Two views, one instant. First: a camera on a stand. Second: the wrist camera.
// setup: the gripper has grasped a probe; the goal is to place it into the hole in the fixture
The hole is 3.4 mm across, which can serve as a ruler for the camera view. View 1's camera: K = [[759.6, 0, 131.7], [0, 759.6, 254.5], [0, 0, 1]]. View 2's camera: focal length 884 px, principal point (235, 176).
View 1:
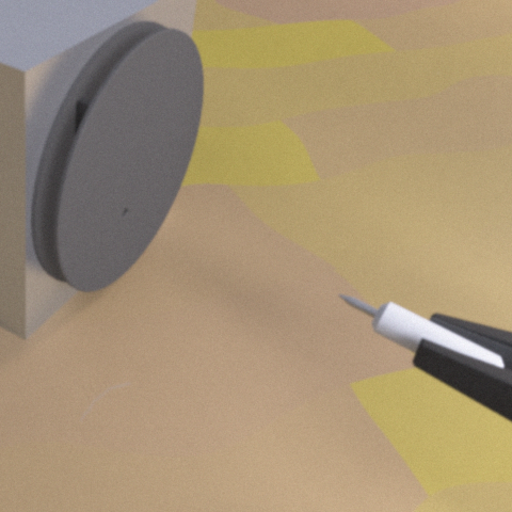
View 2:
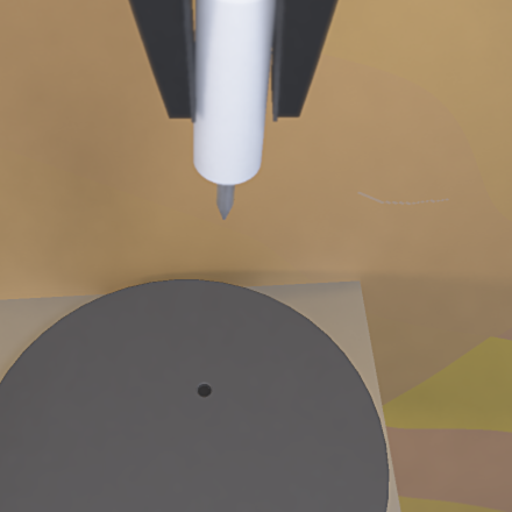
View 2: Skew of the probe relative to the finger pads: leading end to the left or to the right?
left
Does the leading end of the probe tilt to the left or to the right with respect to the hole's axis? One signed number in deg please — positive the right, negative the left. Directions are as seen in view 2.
-2
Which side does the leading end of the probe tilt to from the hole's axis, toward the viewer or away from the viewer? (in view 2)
toward
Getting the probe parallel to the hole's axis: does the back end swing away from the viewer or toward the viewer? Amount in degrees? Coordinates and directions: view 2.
toward, 3°
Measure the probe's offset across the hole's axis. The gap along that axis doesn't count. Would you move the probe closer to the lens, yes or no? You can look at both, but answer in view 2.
No
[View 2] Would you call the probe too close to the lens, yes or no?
Yes
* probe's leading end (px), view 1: (338, 294)
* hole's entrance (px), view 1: (125, 213)
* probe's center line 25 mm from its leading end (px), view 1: (414, 333)
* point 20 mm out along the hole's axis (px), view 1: (173, 233)
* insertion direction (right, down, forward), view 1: [-0.85, -0.39, 0.36]
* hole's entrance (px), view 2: (204, 389)
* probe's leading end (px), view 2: (224, 219)
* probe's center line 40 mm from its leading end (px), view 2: (234, 30)
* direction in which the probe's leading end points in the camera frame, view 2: [-0.04, 0.67, 0.74]
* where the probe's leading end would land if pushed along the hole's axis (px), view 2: (226, 418)
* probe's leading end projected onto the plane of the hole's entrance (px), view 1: (119, 201)
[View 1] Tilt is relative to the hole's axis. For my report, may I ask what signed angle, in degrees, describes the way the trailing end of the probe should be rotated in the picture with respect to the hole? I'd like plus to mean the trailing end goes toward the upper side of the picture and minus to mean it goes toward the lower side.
+4°
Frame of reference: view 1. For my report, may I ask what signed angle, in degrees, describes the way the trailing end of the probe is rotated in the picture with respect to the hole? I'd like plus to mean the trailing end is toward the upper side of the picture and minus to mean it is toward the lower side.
-4°
